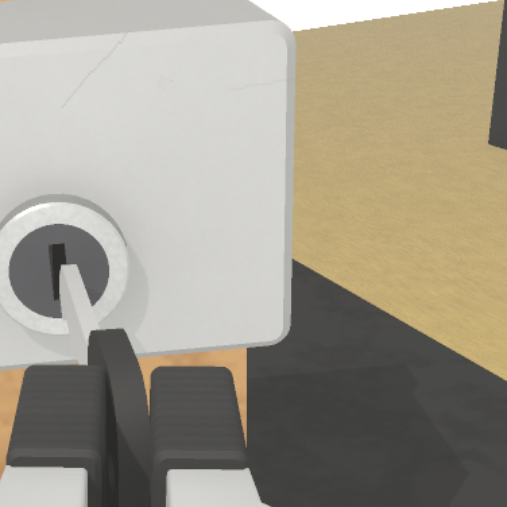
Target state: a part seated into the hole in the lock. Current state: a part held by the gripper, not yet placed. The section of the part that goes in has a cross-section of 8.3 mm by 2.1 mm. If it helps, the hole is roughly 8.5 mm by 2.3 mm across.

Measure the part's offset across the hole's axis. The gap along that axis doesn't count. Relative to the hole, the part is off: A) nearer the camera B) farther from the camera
B
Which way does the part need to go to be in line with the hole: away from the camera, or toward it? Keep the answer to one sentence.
It needs to go toward the camera.
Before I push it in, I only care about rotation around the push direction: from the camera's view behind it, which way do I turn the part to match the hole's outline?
Counterclockwise
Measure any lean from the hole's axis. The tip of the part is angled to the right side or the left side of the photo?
It is angled to the left side.
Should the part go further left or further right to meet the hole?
left
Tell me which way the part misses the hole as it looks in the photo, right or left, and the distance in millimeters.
Right, 1.0 millimeters
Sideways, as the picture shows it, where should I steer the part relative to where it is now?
Further left
